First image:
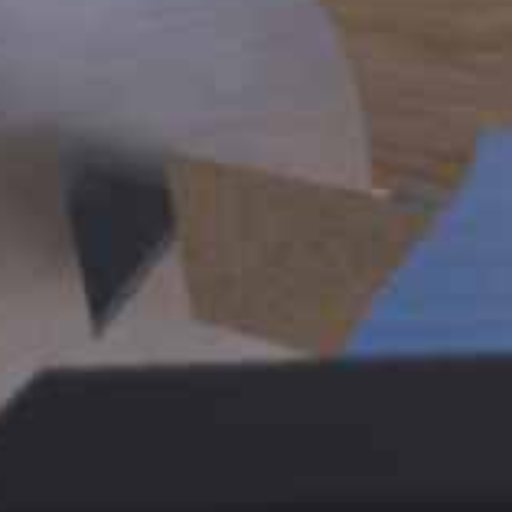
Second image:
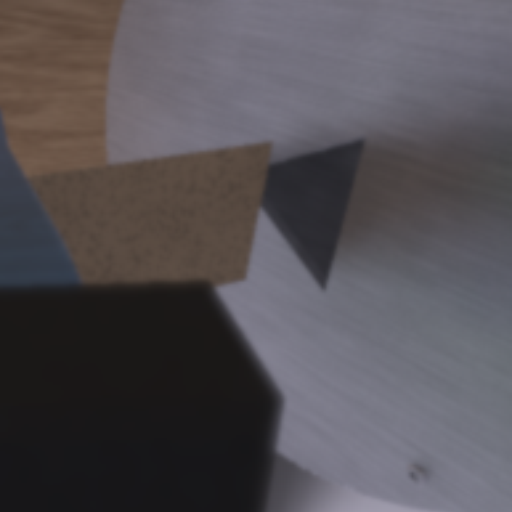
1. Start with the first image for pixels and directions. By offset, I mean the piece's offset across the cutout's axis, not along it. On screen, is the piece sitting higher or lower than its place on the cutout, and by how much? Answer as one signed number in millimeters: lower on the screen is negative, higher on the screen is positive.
+7 mm
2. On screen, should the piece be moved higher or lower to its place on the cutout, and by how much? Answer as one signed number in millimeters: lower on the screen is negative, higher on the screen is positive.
-7 mm
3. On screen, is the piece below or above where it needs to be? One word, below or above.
above
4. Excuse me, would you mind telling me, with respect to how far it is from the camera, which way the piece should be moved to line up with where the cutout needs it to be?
Nearer the camera
